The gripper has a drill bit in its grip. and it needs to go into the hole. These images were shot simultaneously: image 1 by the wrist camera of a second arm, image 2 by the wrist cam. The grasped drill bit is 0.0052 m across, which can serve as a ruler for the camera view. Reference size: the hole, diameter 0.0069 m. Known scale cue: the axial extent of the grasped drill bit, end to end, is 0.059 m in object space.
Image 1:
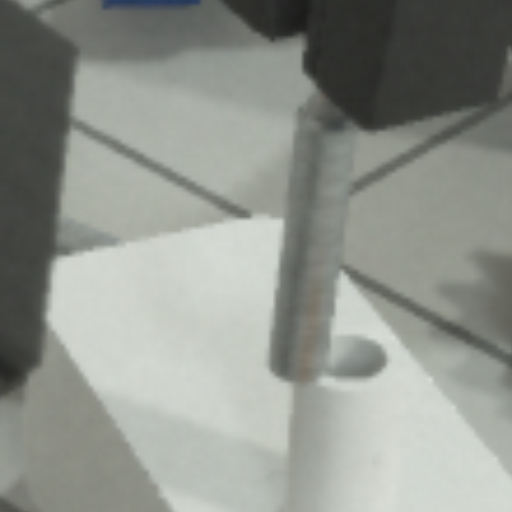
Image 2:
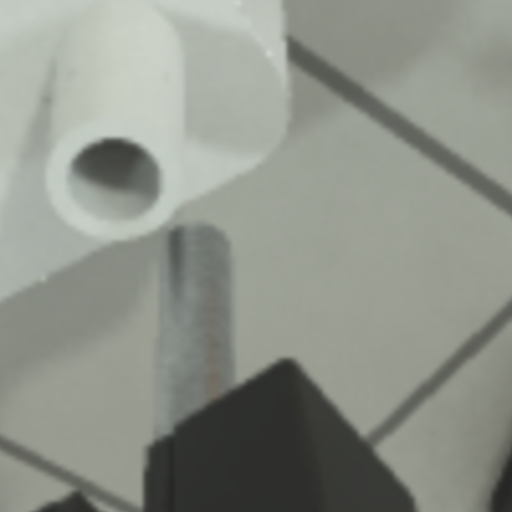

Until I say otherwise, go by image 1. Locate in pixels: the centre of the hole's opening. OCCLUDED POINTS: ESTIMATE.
(349, 357)

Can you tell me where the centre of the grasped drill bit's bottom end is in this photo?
(296, 369)

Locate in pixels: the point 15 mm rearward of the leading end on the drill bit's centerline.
(314, 225)

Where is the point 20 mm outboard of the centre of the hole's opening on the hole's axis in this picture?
(364, 167)

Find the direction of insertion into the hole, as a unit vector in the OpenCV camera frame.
[-0.07, 0.88, 0.47]

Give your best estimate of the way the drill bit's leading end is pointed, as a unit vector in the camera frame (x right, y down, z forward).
[-0.12, 0.88, 0.46]

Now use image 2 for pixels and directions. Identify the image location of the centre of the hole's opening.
(114, 181)

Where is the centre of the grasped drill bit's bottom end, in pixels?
(195, 250)

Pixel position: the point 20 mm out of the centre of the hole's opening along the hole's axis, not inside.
(106, 354)

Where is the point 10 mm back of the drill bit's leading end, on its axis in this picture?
(195, 329)

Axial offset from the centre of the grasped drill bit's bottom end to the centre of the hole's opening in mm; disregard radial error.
2 mm

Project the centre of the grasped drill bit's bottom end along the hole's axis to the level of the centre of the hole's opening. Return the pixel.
(195, 231)

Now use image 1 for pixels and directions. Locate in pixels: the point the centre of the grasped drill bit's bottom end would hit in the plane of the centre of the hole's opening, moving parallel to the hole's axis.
(295, 391)

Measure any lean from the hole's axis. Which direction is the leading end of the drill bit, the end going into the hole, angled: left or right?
left

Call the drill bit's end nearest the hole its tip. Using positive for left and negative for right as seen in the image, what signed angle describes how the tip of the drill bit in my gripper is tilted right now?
3°

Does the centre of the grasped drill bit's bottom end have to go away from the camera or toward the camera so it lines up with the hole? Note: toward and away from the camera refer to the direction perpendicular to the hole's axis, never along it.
Away

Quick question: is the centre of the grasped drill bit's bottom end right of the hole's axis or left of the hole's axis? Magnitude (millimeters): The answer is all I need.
5 mm left

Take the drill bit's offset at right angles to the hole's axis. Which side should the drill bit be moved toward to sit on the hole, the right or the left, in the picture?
right
